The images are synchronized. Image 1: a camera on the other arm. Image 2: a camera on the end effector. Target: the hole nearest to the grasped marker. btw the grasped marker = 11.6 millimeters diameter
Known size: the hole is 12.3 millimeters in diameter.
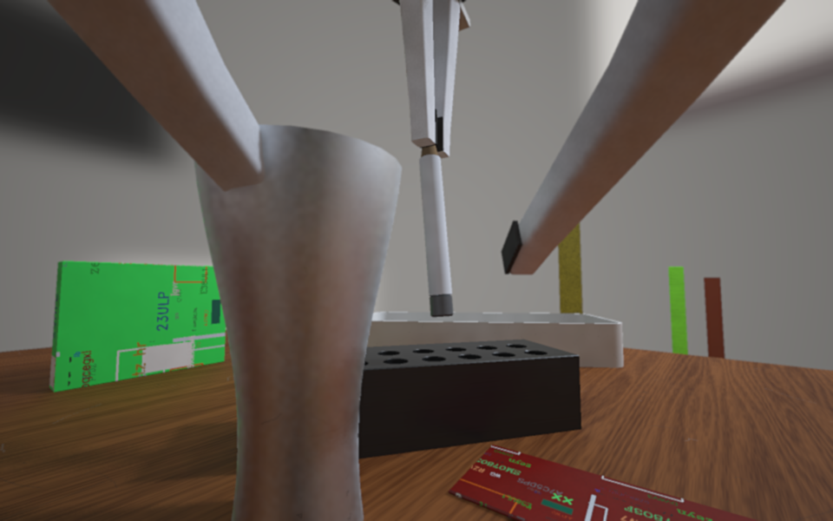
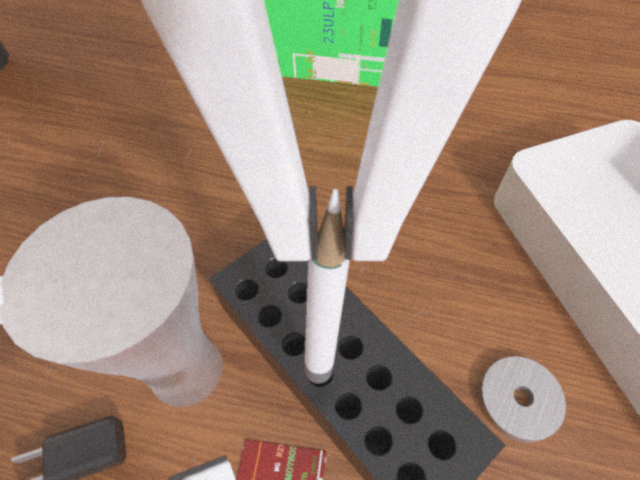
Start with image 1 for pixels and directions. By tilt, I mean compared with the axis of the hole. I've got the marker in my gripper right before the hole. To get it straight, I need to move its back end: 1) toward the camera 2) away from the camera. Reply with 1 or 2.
1
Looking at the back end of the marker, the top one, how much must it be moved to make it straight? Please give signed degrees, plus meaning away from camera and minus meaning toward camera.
-6°
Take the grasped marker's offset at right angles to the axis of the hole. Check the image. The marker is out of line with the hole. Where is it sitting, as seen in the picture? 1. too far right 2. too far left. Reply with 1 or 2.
1
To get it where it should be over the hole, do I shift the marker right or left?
left
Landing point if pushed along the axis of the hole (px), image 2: (319, 384)
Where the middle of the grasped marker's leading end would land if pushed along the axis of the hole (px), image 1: (442, 359)
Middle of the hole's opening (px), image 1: (433, 358)
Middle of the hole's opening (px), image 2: (320, 373)
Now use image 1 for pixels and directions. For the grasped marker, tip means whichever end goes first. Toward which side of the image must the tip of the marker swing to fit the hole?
Left
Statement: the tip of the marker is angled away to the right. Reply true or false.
true
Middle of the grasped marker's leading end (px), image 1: (442, 316)
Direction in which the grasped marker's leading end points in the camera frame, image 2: [-0.06, 0.62, 0.78]
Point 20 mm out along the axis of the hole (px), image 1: (433, 318)
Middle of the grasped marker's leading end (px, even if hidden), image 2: (318, 370)
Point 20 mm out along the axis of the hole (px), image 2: (319, 360)
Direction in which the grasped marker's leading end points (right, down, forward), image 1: [0.07, 0.98, -0.16]
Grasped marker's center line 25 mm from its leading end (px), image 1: (438, 267)
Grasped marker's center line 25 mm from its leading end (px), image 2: (320, 344)
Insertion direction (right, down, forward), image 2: [0.00, 0.53, 0.85]
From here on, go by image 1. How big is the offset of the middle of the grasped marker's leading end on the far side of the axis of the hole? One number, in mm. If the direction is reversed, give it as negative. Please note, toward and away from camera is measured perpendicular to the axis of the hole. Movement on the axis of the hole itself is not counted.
-2.2
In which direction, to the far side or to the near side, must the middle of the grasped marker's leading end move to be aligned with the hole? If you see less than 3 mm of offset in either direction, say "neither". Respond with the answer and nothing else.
neither
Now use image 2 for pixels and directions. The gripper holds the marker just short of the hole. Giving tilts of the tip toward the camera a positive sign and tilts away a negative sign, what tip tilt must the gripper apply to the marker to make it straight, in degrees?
-6°
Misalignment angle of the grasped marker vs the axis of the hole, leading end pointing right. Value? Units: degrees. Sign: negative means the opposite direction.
-4
